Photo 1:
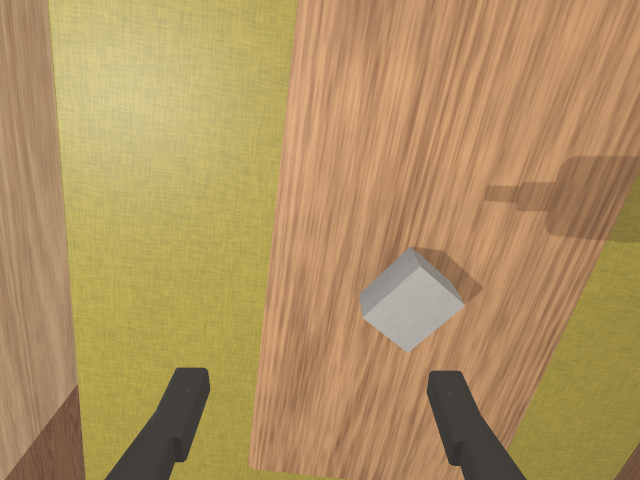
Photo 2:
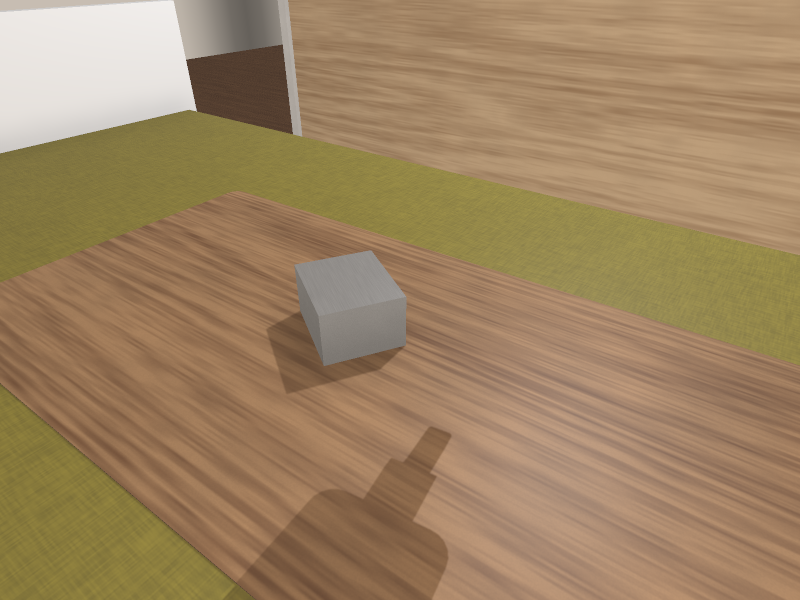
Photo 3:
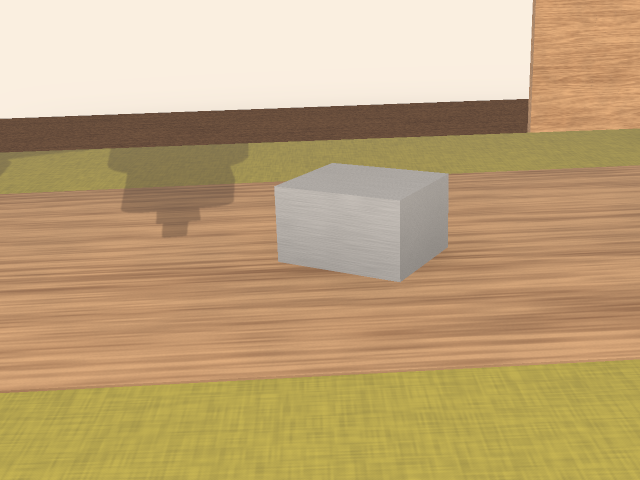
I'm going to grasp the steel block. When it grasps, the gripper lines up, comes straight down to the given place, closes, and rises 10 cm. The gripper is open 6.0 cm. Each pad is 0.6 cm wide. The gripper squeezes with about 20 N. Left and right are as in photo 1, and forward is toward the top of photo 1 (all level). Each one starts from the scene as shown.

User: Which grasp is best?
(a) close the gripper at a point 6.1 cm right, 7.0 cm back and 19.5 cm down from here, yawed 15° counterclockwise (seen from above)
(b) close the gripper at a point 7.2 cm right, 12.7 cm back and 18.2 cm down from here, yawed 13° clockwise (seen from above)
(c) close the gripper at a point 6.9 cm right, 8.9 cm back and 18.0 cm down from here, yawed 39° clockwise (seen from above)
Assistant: (c)
